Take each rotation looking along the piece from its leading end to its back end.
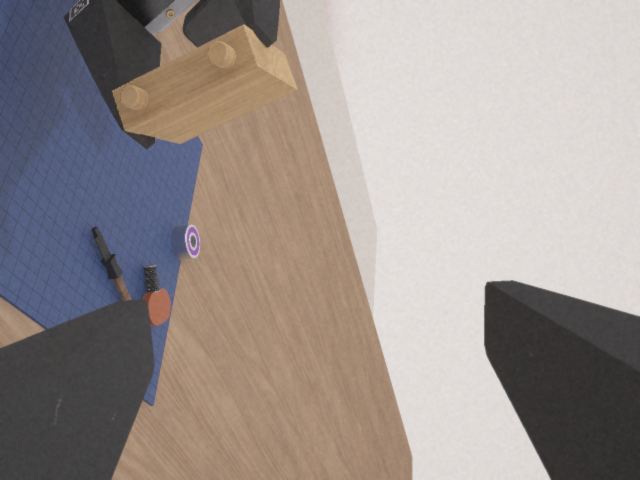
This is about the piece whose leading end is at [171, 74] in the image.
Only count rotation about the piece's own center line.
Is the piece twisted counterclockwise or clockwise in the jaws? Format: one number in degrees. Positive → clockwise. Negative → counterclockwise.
15
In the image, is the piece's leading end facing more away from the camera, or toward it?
toward
